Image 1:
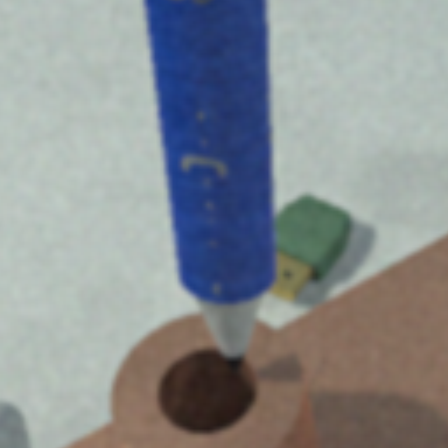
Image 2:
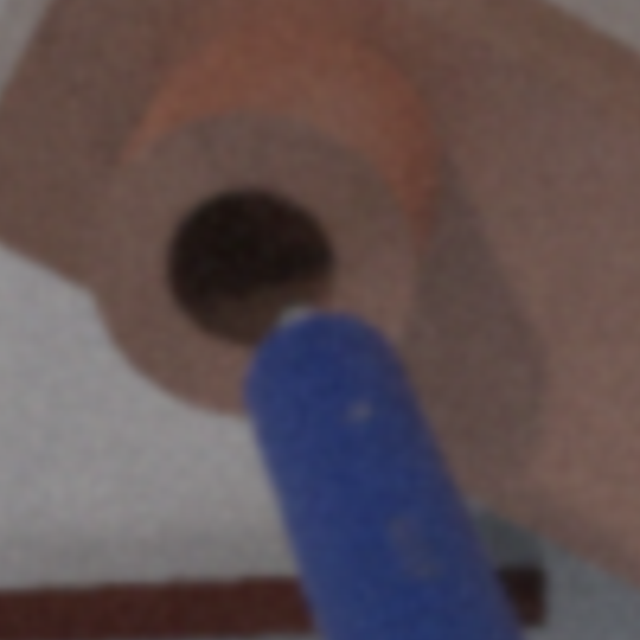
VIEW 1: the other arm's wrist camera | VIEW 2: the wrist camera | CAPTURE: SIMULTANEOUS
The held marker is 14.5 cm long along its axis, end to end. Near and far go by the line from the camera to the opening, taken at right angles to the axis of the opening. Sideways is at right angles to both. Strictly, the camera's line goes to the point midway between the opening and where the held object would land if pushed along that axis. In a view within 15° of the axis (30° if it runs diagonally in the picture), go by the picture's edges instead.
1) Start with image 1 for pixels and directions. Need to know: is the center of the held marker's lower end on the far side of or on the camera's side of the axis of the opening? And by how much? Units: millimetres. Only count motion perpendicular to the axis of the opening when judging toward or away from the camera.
0 mm
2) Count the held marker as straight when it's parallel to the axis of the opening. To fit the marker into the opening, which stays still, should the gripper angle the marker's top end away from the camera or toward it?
Angle the top end 11 degrees toward the camera.
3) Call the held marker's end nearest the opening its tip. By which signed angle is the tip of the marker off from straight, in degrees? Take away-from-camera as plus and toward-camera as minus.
-11°
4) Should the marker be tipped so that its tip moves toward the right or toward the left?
Its tip should move toward the right.
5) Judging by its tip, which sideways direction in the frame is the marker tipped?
Left
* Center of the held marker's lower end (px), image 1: [235, 370]
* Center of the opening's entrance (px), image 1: [207, 390]
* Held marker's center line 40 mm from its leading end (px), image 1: [215, 111]
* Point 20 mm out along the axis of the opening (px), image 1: [174, 307]
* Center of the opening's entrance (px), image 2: [250, 268]
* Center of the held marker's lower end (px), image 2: [293, 308]
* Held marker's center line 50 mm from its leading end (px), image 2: [394, 570]
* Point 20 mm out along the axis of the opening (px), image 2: [212, 365]
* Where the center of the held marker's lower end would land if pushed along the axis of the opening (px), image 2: [296, 300]
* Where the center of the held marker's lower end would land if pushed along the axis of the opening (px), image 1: [237, 376]
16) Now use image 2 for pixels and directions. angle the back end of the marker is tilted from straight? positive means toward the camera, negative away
+6°
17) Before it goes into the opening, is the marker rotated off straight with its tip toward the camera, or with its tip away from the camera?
It's rotated with its tip away from the camera.
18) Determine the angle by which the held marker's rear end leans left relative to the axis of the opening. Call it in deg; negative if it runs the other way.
-14
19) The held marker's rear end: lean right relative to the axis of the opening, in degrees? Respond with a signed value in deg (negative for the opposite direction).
14
